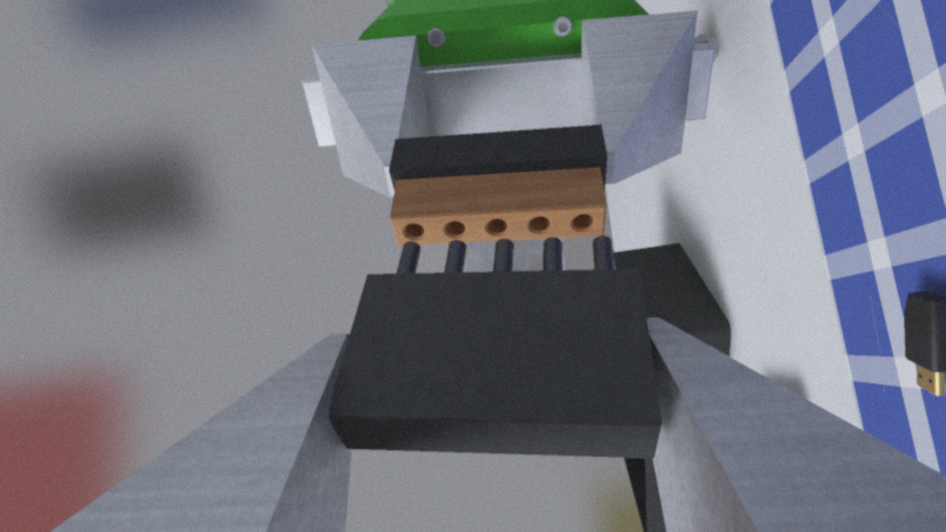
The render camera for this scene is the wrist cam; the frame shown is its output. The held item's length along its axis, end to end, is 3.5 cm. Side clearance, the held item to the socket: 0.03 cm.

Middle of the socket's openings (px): [497, 227]
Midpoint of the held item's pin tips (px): [504, 245]
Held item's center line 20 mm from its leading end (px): [497, 342]
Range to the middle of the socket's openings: 10.8 cm
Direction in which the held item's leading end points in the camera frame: [0.09, -0.73, 0.68]
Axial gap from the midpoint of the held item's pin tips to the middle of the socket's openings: 10.8 mm
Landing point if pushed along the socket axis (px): [504, 201]
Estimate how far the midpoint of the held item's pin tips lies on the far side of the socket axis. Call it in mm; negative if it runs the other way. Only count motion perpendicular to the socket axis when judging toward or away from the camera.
-6.6
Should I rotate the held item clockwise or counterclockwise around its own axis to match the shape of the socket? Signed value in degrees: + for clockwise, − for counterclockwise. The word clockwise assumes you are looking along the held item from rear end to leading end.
+1
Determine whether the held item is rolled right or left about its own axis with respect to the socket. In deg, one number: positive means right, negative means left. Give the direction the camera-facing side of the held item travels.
-1
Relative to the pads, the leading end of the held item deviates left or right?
Right
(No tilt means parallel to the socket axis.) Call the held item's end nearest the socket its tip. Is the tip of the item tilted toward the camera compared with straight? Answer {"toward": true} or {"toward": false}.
{"toward": false}
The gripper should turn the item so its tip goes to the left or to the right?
So the tip goes to the left.
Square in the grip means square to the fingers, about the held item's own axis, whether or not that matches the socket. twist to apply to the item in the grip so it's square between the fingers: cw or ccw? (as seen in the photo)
cw
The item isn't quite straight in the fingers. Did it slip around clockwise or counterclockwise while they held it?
It slipped around counterclockwise, 4 degrees.
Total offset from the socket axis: 6.7 mm
